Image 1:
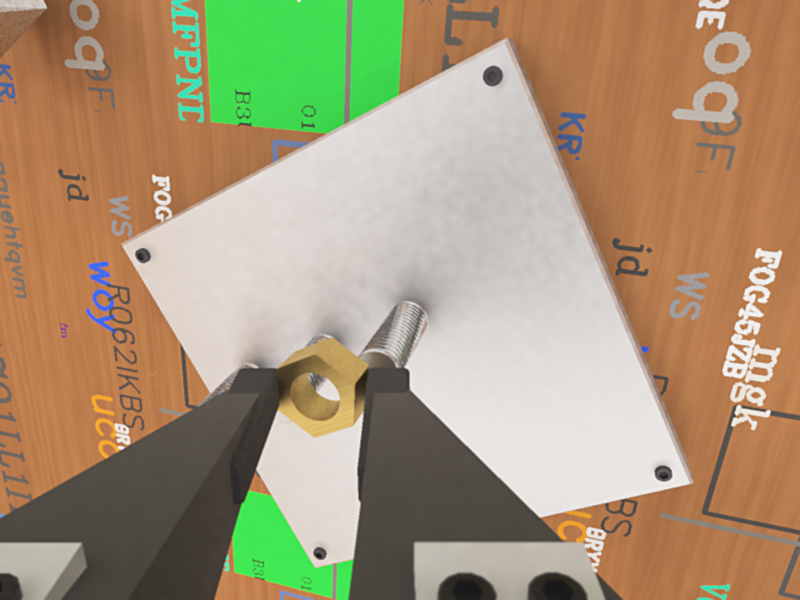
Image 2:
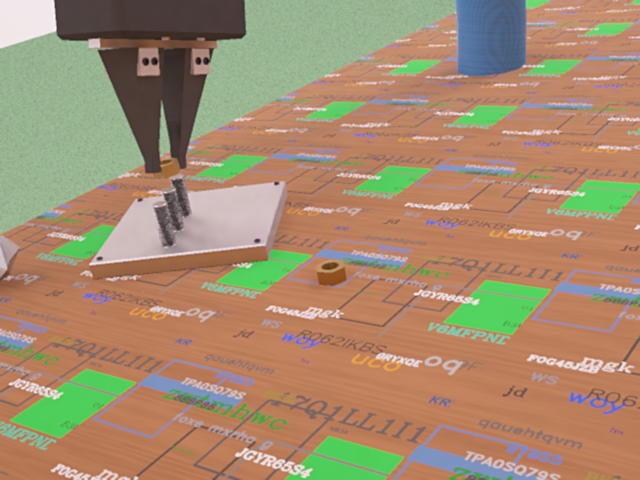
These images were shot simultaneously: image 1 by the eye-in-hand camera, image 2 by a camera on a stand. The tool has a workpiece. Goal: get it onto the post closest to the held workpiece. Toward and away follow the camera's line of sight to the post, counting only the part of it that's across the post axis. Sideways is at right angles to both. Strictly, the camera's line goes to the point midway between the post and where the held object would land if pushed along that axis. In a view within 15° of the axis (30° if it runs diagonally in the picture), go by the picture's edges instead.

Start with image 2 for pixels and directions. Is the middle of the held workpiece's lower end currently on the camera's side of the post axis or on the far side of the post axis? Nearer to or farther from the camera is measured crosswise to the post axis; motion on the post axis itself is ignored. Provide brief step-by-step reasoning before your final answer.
Image 2: leading end at (167, 174), post at (176, 176)
Image 1: leading end at (331, 377), post at (376, 371)
Let g be the gap along the axis, d the offset away from image 2's camera, and s the offset to the right in image 2
s ≈ -5.5 mm
In image 2 it looks 2.8 mm out along the axis: 0.96 g + 0.3 d = 2.8
In image 1 it looks 6.1 mm out along the axis: 0.53 g - 0.81 d + 0.25 s = 6.1
Solving: g = 4.8 mm, d = -6.1 mm
Final answer: Camera's side
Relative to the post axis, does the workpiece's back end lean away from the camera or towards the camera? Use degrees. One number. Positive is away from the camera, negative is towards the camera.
-1
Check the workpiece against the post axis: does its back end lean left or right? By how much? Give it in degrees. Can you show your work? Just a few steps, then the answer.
Leading end at (167, 174)
10 mm back along its center line: (163, 160)
If it were straight, that would be at (164, 159)
The difference has a component of 0.5 px left
At about 1.53 px/mm, that's 0.5 / 1.53 = 0.3 mm
Its back end leans asin(0.3 / 10) = 2° that way, so its leading end points right
Final answer: 2 deg left
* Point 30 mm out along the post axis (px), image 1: (324, 453)
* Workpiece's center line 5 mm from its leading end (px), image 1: (322, 389)
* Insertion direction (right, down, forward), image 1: [0.25, -0.35, 0.90]
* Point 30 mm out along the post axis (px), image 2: (166, 133)
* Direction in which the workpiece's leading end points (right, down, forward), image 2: [0.18, 0.90, 0.40]
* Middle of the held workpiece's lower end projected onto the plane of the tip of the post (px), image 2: (169, 180)
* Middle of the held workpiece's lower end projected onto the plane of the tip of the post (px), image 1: (339, 367)
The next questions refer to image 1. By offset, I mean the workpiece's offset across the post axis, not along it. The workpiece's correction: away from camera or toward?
Toward the camera.
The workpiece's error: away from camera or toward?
Away from the camera.
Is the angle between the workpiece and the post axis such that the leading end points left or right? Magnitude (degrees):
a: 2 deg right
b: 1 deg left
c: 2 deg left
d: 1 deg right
a
